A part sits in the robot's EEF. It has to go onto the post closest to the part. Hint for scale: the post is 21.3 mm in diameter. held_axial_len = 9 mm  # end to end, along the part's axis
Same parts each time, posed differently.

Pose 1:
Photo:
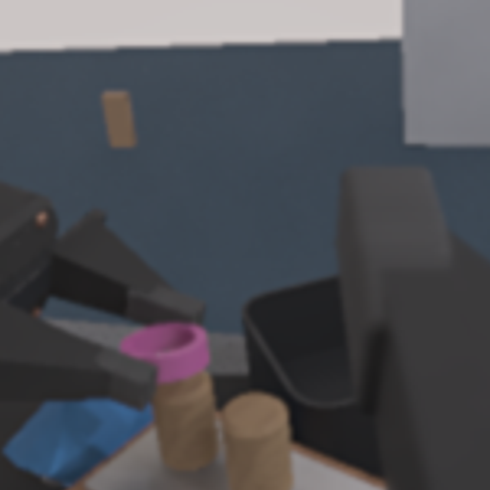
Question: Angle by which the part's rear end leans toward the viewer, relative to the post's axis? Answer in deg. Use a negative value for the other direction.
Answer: -10

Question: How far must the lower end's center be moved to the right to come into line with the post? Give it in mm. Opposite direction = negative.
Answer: 3.1

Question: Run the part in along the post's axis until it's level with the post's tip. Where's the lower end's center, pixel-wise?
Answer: (170, 389)

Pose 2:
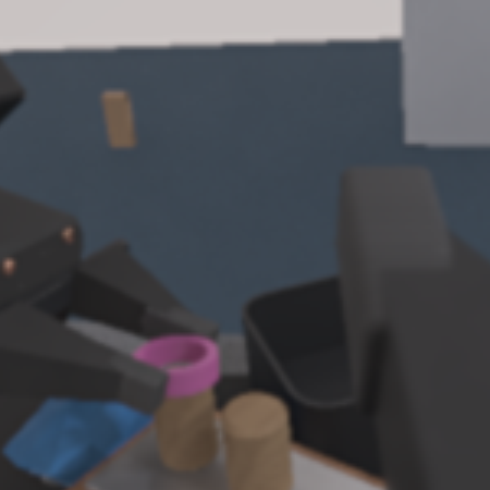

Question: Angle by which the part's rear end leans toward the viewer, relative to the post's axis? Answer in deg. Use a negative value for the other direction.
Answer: -8

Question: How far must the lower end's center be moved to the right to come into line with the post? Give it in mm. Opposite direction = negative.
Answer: 0.3

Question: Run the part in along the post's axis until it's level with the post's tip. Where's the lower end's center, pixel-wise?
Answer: (178, 383)

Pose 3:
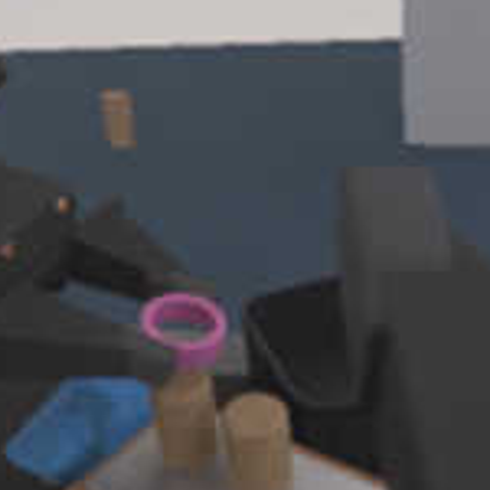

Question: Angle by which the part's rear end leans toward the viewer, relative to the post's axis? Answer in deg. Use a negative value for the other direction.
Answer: 10

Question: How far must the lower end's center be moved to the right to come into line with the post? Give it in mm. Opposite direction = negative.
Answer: -3.0

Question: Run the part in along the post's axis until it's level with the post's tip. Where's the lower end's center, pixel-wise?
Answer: (185, 368)
